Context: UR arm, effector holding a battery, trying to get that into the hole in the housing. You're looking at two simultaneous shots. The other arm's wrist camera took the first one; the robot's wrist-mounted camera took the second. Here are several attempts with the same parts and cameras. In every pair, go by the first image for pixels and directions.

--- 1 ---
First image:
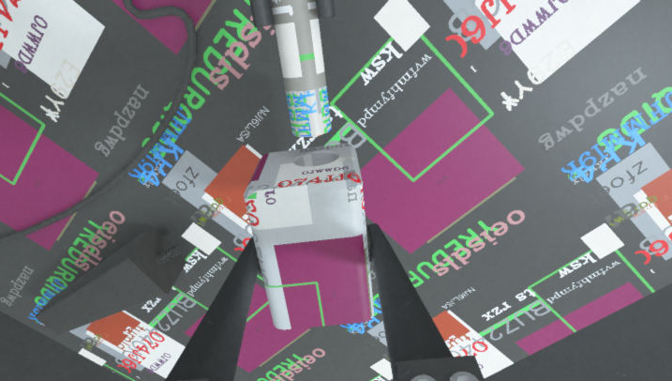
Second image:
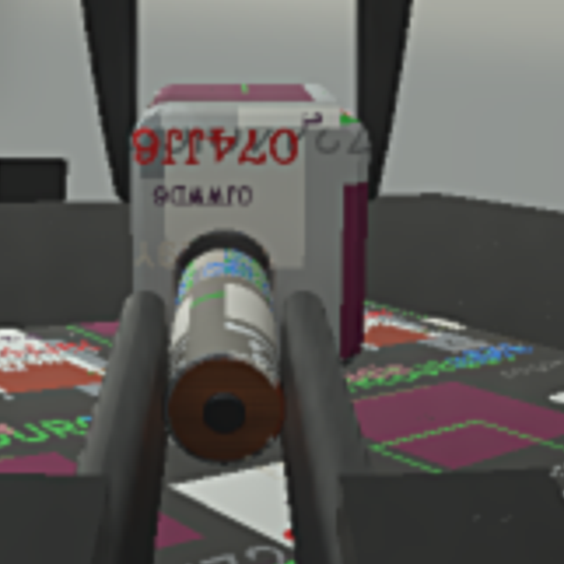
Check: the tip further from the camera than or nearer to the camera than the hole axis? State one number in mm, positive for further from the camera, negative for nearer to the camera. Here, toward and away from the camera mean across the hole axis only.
-0.9

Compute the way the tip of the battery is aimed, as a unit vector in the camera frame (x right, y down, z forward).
[0.13, 0.88, 0.45]

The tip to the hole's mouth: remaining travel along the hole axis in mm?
10.3 mm

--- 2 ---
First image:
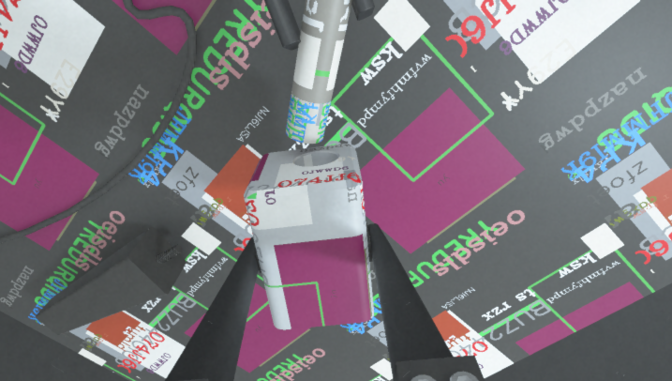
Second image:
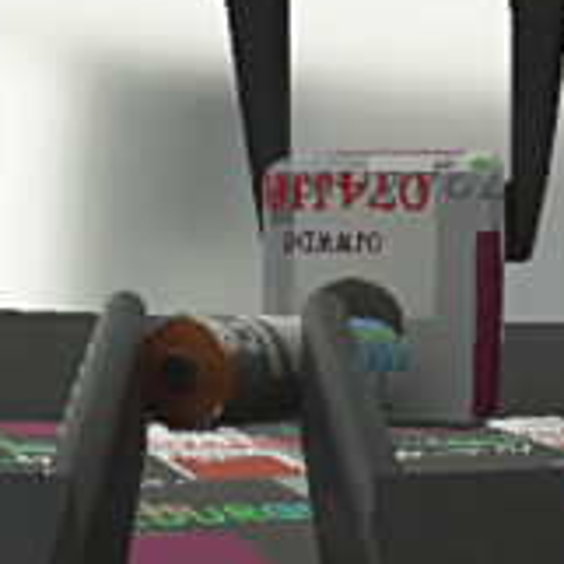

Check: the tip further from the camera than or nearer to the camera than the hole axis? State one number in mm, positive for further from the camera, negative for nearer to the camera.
+4.1

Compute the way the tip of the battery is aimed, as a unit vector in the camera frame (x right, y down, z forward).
[-0.19, 0.78, 0.60]

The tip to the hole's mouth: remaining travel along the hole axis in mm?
8.2 mm

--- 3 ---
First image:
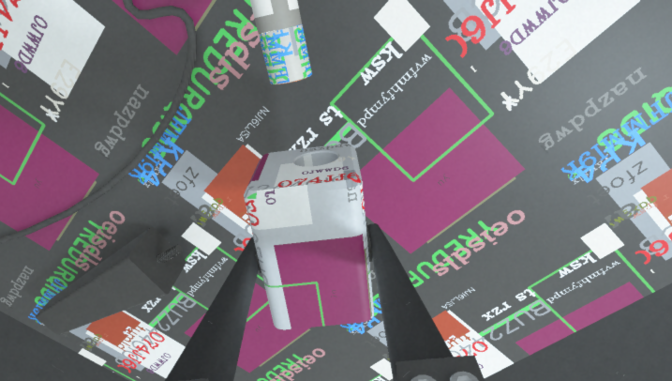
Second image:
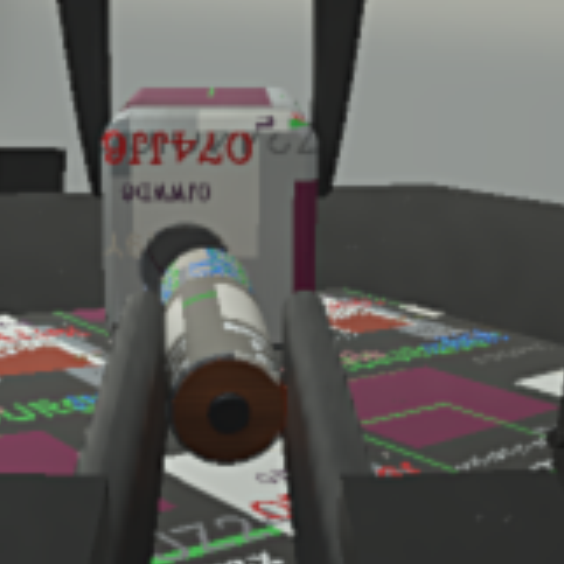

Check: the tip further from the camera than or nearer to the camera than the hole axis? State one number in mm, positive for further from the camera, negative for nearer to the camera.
-4.0

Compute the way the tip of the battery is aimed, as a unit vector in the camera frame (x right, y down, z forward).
[0.20, 0.87, 0.45]

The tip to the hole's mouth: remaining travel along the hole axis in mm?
29.7 mm
